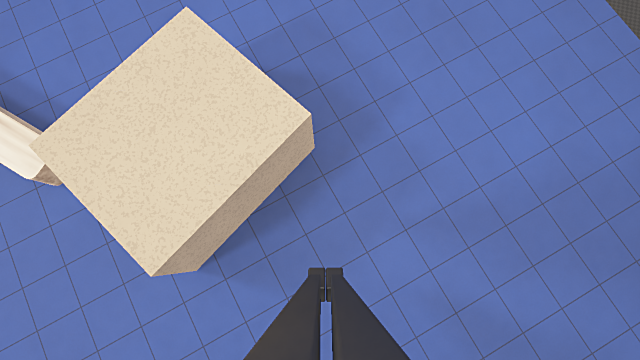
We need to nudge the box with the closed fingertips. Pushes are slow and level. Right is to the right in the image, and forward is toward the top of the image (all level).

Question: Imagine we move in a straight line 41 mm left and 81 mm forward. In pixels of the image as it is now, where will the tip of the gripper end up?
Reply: (243, 106)

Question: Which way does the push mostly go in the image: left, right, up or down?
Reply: up

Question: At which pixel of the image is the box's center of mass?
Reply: (191, 146)

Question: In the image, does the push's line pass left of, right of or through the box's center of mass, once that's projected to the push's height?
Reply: Right of it

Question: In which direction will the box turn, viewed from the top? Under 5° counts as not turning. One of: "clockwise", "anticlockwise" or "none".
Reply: anticlockwise

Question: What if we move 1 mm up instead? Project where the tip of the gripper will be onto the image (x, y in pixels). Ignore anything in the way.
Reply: (325, 274)

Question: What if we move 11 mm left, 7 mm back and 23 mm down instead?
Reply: (304, 285)

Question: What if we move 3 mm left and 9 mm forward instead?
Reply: (318, 254)

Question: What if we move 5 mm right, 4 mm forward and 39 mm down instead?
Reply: (334, 262)

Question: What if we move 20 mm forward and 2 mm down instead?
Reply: (325, 230)
